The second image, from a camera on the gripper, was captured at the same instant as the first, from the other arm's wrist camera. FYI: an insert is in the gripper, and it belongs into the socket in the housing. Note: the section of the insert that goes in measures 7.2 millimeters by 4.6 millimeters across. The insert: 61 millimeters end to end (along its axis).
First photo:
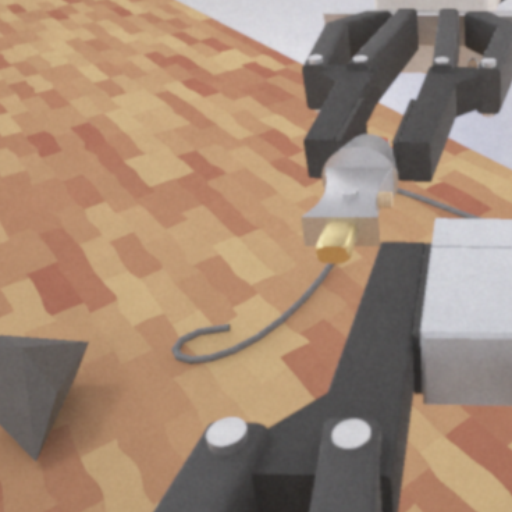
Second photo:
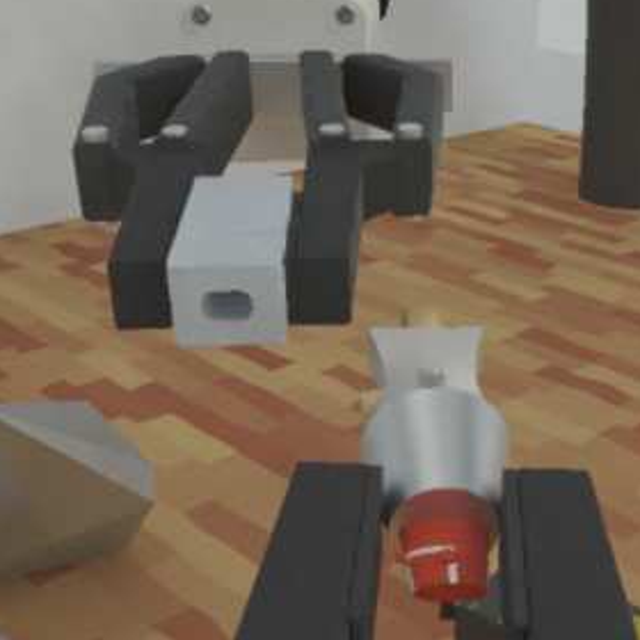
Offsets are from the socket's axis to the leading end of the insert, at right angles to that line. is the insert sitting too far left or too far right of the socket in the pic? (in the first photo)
too far left

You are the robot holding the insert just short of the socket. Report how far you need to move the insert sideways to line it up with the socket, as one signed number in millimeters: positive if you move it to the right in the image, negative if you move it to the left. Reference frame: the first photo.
+28.4 mm

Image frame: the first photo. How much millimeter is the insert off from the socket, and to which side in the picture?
28.4 mm to the left

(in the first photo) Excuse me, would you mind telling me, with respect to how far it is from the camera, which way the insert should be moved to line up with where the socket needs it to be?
Nearer the camera

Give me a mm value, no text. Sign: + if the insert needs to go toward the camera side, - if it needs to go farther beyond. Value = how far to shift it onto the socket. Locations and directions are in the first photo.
8.1
